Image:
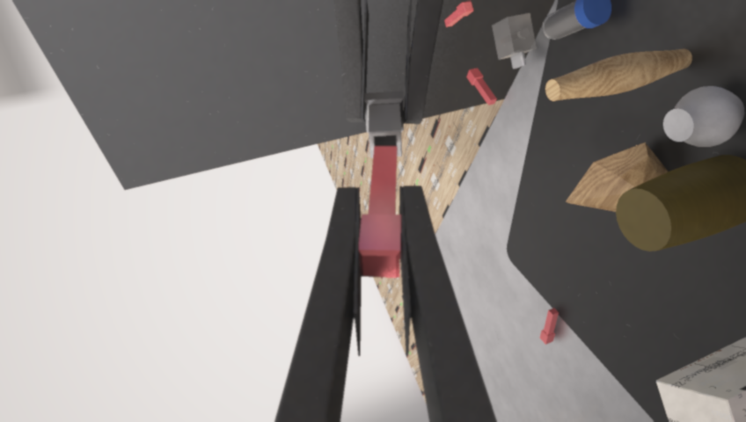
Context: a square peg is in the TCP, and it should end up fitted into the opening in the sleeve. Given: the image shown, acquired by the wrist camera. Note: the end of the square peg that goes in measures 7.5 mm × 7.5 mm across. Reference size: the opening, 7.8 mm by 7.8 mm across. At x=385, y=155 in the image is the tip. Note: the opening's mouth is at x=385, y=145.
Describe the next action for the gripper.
Swing the square peg's tail end 3 deg to the right, pivoting on its tip. Shift the square peg 3.5 mm away from the viewer. Then slide it straight in.
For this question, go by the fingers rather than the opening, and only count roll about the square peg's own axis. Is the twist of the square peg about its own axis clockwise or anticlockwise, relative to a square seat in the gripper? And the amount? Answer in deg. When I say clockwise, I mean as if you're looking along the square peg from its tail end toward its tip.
0 deg
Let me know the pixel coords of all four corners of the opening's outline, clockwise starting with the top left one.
x=373, y=136, x=396, y=135, x=397, y=153, x=375, y=154
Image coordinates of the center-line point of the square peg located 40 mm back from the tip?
x=380, y=244
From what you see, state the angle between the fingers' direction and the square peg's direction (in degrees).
4 deg
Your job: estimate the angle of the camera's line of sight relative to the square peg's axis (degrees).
36 deg
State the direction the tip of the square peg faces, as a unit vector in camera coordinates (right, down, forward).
[0.05, -0.68, 0.73]
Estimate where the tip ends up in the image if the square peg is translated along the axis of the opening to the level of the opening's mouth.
x=384, y=136
